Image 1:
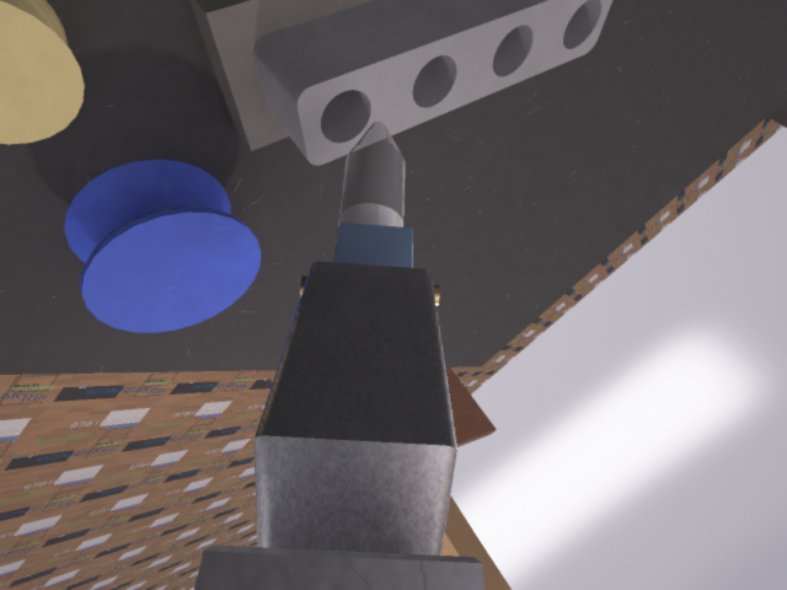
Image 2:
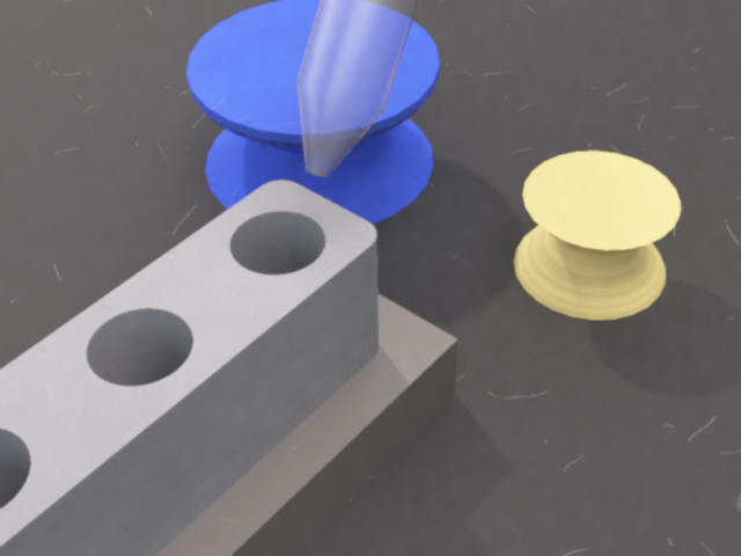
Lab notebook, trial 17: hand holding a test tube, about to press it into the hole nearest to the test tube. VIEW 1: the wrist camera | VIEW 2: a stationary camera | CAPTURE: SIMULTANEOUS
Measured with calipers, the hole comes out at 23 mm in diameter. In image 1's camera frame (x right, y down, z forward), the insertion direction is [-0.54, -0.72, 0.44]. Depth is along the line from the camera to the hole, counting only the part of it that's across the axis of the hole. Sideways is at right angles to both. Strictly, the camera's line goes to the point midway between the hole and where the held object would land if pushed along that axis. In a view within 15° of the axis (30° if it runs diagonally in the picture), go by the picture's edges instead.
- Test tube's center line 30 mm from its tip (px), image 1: (373, 193)
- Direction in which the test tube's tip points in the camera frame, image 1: [0.04, -0.88, 0.47]
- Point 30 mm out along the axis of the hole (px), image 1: (386, 161)
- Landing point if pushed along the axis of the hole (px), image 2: (323, 264)
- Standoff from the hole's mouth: 27 mm
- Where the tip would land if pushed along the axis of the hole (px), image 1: (341, 87)
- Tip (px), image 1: (378, 127)
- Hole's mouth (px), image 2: (277, 242)
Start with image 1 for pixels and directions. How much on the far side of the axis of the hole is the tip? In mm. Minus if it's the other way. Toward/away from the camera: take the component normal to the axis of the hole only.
-12
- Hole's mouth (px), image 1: (346, 117)
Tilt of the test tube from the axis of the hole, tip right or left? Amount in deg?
Right, 31.0°
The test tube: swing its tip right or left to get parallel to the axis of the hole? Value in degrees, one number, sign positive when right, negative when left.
-31.0
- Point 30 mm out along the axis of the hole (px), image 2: (267, 140)
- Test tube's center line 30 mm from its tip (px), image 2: (358, 38)
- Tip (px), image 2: (317, 173)
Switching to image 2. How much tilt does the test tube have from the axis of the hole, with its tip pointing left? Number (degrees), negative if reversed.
21.4
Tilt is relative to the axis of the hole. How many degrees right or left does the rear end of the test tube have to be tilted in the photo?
21.4° left.
